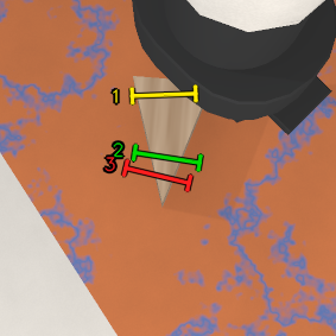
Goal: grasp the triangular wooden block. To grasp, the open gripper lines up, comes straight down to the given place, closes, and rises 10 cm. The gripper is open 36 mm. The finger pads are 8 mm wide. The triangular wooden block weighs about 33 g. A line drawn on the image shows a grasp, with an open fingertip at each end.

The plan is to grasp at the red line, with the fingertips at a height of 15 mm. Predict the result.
It's held firmly, and lifts cleanly.
